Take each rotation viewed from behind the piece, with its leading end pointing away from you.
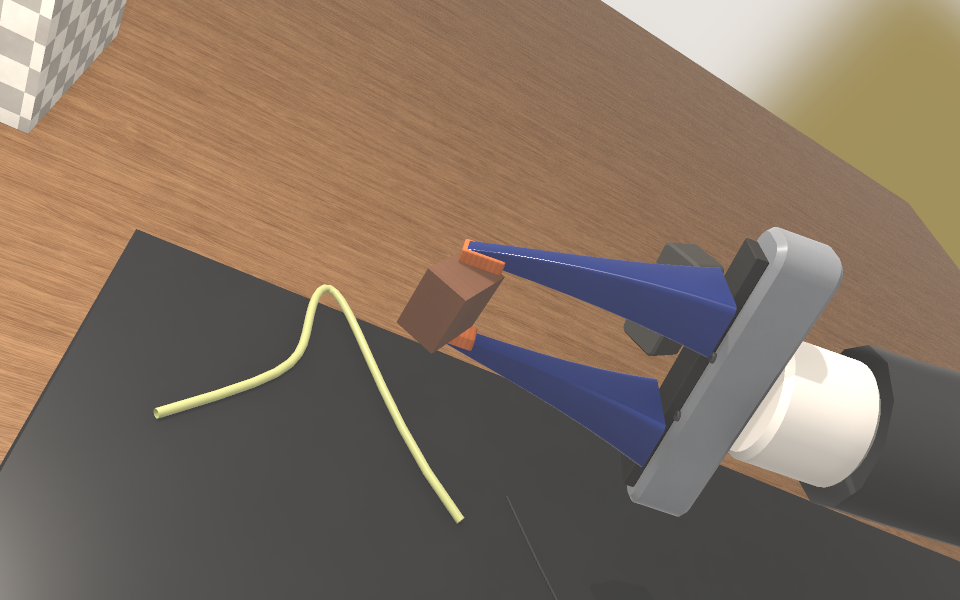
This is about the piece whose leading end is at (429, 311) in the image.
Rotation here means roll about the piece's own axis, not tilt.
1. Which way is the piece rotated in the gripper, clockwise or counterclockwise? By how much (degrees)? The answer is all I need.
Counterclockwise, 11°
